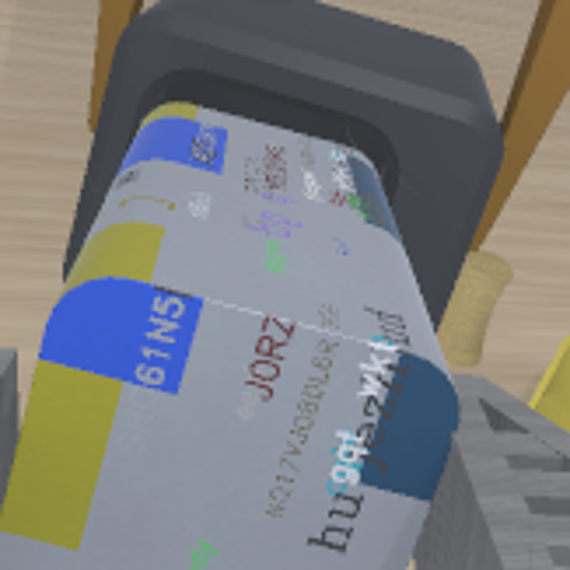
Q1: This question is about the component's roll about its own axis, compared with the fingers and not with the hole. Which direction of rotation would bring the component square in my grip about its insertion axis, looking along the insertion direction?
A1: Counterclockwise

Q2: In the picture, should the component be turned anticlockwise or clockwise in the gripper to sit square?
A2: anticlockwise

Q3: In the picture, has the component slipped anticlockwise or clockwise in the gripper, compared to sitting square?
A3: clockwise

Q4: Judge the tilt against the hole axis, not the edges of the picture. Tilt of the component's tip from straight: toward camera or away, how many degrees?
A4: Away, 4°

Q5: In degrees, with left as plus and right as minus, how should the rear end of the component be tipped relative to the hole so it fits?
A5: +6°

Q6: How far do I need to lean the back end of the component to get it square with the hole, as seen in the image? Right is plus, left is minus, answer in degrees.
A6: -6°

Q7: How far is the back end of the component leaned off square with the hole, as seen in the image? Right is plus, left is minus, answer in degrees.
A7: 6°
